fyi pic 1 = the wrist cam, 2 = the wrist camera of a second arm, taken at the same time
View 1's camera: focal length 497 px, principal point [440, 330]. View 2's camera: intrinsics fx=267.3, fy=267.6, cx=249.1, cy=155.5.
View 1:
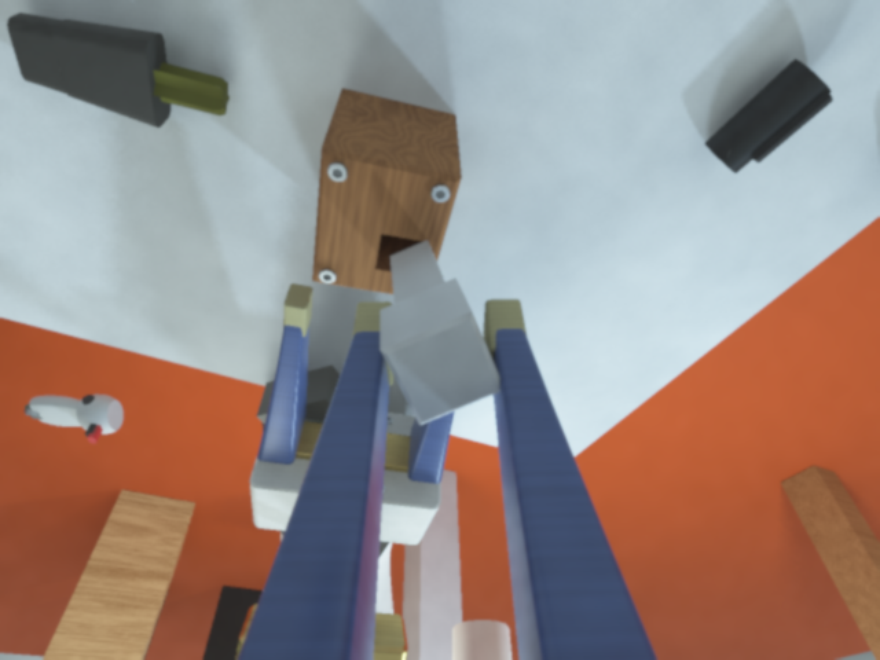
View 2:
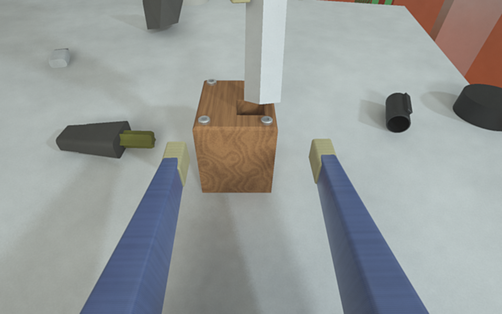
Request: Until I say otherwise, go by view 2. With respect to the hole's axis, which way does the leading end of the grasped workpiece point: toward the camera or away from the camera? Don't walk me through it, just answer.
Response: toward
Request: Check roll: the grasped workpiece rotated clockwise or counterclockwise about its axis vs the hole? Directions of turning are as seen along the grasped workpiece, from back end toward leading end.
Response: counterclockwise
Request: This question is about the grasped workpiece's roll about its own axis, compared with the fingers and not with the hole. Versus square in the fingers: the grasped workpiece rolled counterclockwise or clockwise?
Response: counterclockwise
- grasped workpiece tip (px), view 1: [416, 266]
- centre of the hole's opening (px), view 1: [399, 255]
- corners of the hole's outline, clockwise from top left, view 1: [381, 234], [425, 242], [416, 276], [375, 268]
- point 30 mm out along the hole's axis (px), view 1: [395, 315]
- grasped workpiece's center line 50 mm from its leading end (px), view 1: [431, 321]
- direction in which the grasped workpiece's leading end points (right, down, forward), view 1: [-0.12, -0.39, 0.91]
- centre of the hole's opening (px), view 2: [250, 107]
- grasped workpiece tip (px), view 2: [262, 101]
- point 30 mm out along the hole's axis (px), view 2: [251, 52]
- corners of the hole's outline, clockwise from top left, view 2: [237, 100], [263, 100], [264, 115], [236, 114]
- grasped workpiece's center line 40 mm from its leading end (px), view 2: [265, 18]
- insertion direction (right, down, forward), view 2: [-0.02, 0.74, 0.68]
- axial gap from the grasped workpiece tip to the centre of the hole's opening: 3.8 mm
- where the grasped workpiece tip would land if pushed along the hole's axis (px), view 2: [261, 107]
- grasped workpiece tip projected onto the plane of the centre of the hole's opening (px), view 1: [417, 259]
